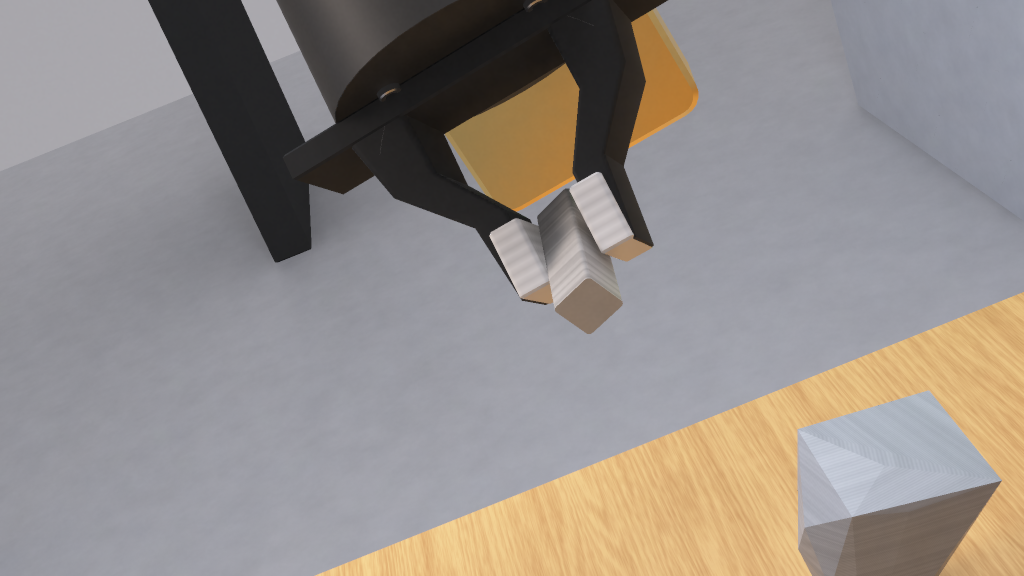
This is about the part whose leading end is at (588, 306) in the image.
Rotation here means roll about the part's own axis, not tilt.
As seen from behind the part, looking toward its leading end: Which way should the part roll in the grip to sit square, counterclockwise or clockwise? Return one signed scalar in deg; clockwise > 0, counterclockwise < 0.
-16.4
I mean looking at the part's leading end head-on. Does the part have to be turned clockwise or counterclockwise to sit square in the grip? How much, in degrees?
Clockwise, 16.4 deg
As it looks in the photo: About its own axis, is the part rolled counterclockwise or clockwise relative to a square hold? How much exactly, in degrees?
Counterclockwise, 16.4 deg
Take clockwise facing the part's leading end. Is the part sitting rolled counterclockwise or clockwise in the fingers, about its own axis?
Counterclockwise
